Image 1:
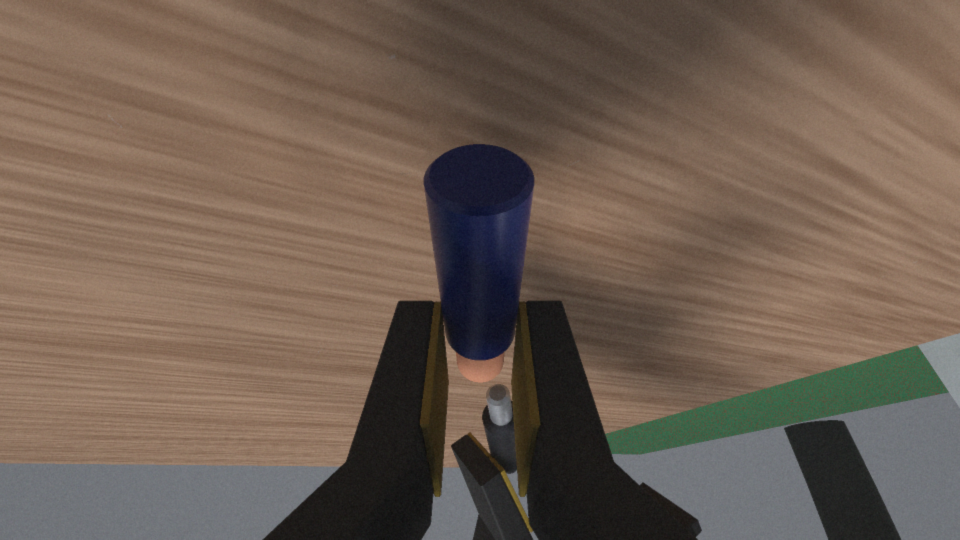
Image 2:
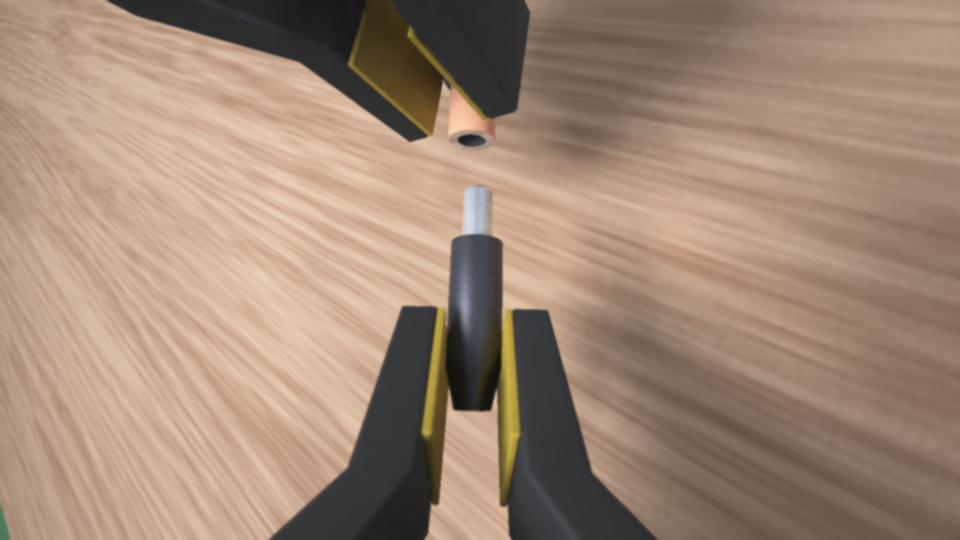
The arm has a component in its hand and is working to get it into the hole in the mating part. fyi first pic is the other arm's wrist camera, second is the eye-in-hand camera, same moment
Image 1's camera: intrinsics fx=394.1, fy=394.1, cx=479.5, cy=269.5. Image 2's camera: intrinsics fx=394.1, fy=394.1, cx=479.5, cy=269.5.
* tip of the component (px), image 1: (497, 392)
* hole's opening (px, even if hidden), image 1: (480, 359)
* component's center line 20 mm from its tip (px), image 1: (504, 432)
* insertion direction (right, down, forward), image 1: [0.00, -0.63, -0.78]
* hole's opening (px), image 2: (471, 140)
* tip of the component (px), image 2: (478, 190)
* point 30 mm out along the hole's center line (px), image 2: (465, 286)
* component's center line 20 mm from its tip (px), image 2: (475, 291)
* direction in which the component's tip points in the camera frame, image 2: [0.02, -0.95, 0.30]
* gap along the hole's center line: 11.7 mm
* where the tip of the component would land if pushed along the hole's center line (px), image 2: (481, 131)
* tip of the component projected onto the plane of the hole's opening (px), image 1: (499, 370)
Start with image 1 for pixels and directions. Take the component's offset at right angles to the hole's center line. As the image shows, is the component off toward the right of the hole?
Yes
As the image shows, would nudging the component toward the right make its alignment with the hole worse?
Yes
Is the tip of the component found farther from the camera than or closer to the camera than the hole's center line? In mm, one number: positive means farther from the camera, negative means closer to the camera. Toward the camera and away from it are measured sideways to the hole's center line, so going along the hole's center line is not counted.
-2.1
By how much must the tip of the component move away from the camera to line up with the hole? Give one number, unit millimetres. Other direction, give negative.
2.1
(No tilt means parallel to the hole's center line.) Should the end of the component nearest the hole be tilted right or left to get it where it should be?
right
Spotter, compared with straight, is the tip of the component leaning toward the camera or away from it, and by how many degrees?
Away from the camera, 8°
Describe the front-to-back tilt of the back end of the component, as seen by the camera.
Leaning toward the camera
